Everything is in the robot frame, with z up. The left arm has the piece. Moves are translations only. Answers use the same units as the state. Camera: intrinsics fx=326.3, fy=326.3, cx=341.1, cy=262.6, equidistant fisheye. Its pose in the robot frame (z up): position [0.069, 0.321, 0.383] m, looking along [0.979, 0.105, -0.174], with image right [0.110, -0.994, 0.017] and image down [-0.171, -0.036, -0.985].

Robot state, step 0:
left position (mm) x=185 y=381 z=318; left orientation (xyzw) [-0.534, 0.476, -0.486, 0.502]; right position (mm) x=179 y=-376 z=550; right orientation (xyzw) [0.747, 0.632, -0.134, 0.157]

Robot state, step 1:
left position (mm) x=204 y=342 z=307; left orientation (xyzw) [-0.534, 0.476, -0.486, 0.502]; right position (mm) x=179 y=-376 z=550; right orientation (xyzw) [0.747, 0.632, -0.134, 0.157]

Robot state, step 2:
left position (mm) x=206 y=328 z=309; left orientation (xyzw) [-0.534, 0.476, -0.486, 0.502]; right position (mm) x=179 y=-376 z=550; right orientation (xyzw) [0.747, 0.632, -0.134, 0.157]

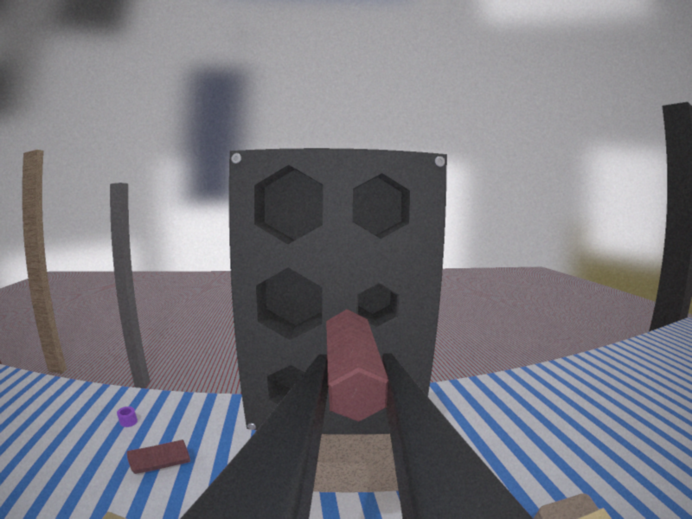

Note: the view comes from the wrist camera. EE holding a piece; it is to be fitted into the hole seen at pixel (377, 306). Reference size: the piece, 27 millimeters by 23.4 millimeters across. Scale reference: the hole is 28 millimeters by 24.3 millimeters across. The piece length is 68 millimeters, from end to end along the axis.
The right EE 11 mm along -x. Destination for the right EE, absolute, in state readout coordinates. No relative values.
x=168 y=-376 z=550

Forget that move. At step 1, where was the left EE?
x=204 y=342 z=307
